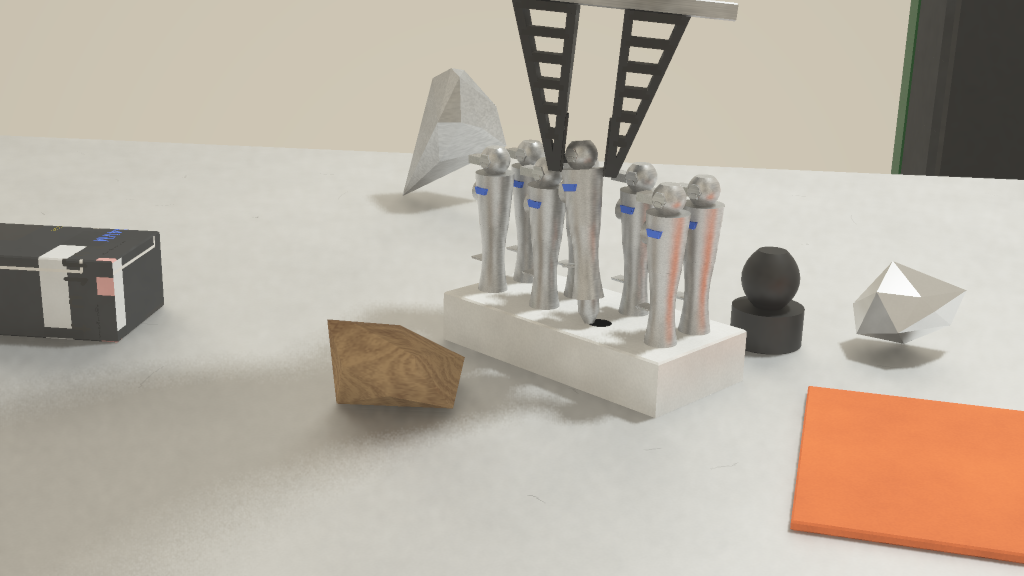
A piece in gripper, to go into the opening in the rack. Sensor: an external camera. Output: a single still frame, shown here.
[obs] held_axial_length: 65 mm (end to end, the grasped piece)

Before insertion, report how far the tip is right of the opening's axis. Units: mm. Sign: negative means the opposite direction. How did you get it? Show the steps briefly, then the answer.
Tip at (589, 322), opening at (599, 323)
Gap along the axis ≈ 0.5 mm
Pushed straight in, it lands at (589, 324)
Its miss has a component of 10.5 px left
Scale that way ≈ 2.79 px/mm
Offset = 10.5 / 2.79 = 3.8 mm
=> -3.8

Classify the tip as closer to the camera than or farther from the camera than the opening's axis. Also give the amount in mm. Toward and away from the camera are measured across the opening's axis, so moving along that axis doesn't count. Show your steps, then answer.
Tip at (589, 322), opening at (599, 323)
Gap along the axis ≈ 0.5 mm
Pushed straight in, it lands at (589, 324)
Its miss has a component of 1.7 px closer to the camera
Scale that way ≈ 0.9 px/mm
Offset = 1.7 / 0.9 = 1.9 mm
=> 1.9 mm closer

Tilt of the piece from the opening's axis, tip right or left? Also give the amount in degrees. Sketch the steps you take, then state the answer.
Tip at (589, 322)
50 mm back along its center line: (582, 183)
If it were straight, that would be at (595, 186)
The difference has a component of 12.8 px left
At about 2.87 px/mm, that's 12.8 / 2.87 = 4.5 mm
Its top leans asin(4.5 / 50) = 5° that way, so its tip points right
=> 5 degrees right

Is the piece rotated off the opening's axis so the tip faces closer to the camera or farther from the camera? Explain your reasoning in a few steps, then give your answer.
Tip at (589, 322)
50 mm back along its center line: (582, 183)
If it were straight, that would be at (595, 186)
The difference has a component of 4.4 px farther from the camera
At about 0.62 px/mm, that's 4.4 / 0.62 = 7.1 mm
Its top leans asin(7.1 / 50) = 8° that way, so its tip points closer to the camera
=> Closer
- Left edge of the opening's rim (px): (587, 322)
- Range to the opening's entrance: 44.5 cm
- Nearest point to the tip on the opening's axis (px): (599, 321)
